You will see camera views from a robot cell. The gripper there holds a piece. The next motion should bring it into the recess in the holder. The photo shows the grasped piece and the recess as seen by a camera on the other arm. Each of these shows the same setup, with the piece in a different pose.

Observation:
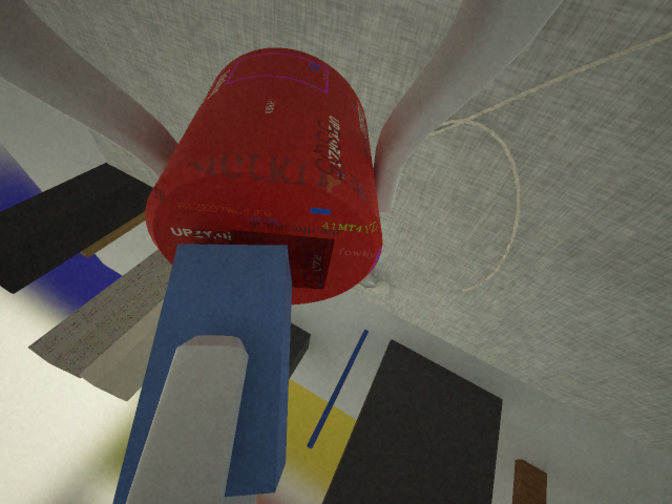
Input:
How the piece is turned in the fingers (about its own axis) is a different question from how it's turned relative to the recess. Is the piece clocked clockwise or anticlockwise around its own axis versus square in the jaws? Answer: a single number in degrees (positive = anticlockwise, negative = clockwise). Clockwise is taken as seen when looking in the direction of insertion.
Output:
0.2
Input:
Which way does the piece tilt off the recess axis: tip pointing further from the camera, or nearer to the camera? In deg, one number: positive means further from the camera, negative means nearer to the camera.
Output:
-8.1
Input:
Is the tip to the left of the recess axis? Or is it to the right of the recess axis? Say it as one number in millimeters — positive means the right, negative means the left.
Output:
-7.8
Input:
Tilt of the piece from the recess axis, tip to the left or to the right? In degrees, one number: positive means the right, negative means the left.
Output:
-4.3
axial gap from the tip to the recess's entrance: 2.0 mm

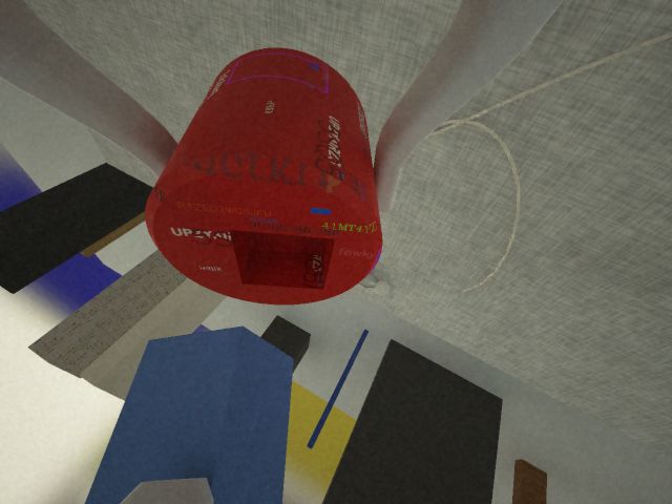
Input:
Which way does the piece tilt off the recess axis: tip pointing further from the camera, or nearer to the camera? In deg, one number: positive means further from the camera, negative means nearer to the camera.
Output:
0.0
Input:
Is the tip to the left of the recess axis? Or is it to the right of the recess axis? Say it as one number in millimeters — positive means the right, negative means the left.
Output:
-7.8
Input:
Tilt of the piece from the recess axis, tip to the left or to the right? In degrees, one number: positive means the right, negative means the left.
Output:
0.0
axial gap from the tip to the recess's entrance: 17.2 mm

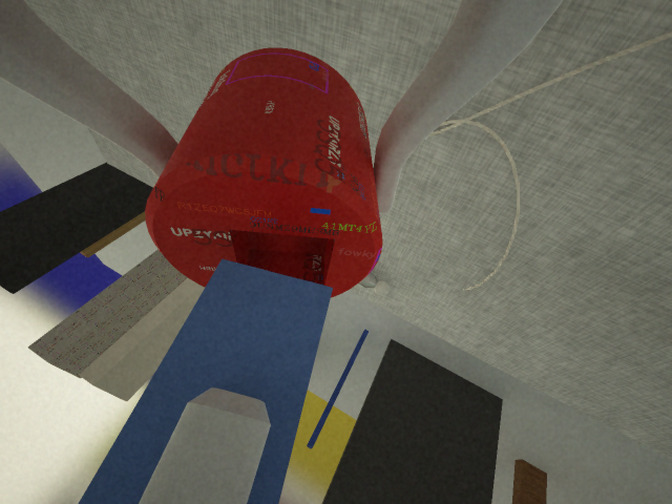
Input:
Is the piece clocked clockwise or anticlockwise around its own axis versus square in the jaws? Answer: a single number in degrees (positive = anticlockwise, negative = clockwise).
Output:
6.0
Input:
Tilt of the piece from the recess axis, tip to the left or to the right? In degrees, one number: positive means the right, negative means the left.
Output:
12.4
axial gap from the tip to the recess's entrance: 9.9 mm

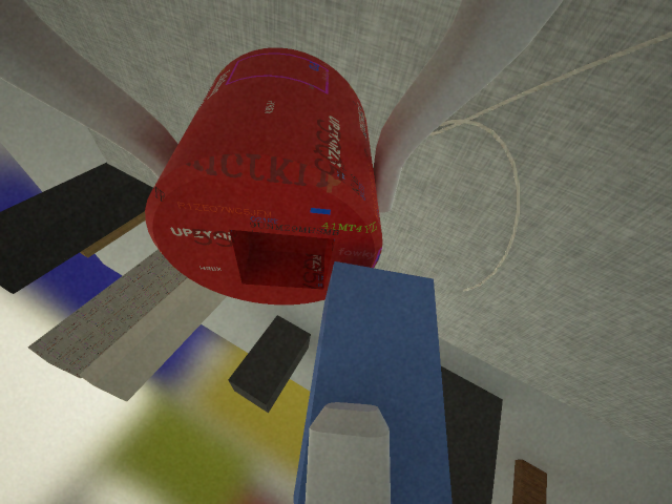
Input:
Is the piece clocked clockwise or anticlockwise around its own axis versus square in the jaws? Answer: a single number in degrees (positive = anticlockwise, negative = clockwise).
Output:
-20.9
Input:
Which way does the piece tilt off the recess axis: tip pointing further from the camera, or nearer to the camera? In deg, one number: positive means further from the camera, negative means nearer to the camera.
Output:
-2.2
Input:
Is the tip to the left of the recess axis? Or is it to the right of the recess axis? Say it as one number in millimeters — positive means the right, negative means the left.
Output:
18.9
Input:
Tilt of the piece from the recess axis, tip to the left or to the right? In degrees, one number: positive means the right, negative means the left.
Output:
7.4
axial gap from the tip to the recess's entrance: 6.1 mm

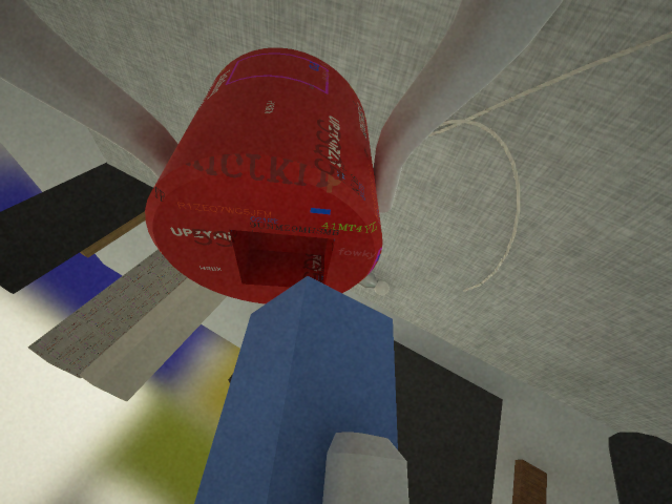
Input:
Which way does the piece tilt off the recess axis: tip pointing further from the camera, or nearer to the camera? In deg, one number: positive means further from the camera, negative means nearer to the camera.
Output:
0.8
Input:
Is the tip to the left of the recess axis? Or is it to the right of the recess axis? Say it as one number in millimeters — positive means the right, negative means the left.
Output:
7.9
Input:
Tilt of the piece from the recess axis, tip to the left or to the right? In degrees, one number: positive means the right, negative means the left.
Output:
5.6
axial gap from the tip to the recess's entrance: 13.1 mm

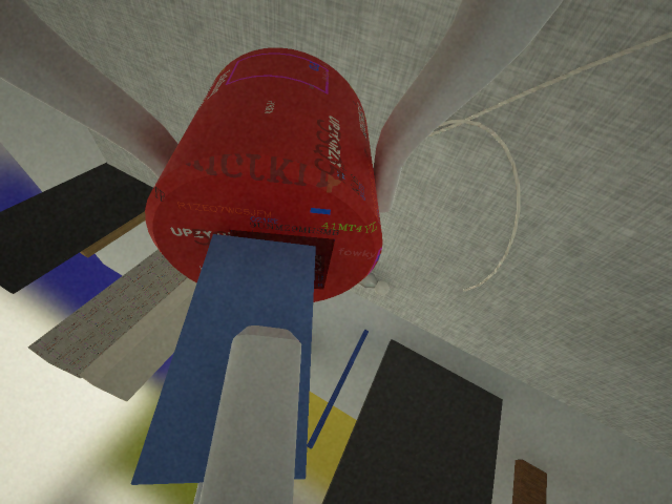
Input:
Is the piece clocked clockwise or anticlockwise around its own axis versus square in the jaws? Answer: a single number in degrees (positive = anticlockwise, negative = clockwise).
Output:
10.3
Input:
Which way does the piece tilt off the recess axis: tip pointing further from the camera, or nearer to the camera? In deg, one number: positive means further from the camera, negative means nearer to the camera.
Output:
0.2
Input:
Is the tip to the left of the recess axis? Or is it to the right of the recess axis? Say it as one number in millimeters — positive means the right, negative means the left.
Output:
-3.6
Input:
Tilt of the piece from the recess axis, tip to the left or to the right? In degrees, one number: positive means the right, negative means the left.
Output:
-0.1
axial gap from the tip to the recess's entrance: 1.2 mm

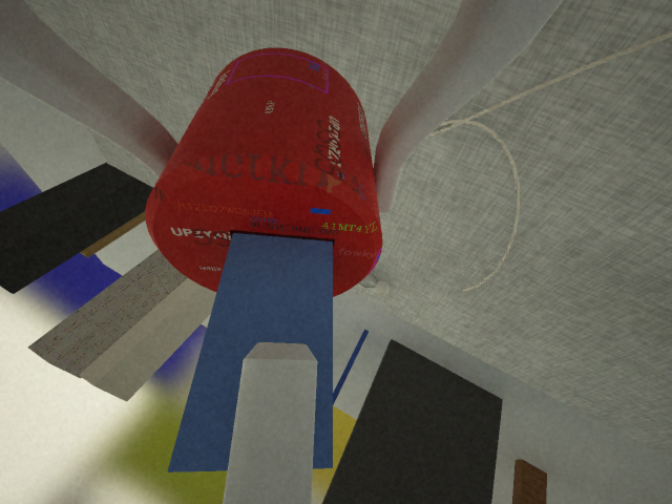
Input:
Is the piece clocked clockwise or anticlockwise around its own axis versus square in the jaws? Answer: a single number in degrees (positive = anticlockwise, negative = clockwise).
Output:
5.7
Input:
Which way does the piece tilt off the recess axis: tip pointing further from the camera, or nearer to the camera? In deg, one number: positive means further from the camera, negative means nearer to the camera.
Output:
0.0
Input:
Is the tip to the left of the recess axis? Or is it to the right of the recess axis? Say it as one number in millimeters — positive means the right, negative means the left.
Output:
0.1
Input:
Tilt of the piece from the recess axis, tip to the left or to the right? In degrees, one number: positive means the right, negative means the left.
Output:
0.0
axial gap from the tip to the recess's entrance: 0.2 mm
